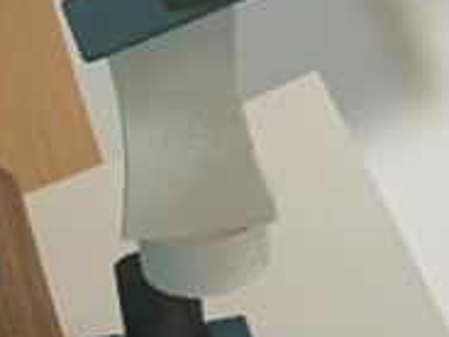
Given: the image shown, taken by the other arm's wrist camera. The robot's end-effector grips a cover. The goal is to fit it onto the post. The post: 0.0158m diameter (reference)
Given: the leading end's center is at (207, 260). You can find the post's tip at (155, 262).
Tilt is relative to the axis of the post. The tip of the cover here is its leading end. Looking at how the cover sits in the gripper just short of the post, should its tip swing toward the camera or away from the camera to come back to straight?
Its tip should swing 9° toward the camera.
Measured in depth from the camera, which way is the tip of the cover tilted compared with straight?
Away from the camera
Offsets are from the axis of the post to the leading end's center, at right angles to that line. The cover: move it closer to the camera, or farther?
Farther
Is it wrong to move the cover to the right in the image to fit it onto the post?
Yes
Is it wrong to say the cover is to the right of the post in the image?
No
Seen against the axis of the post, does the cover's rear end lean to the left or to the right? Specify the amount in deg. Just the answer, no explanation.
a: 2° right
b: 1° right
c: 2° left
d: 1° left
c
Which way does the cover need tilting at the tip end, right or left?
Left
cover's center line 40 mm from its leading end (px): (174, 51)
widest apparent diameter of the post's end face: 84 px
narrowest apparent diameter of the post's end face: 32 px
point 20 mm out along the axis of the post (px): (141, 164)
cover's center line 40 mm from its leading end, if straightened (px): (181, 43)
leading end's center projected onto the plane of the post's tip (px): (209, 270)
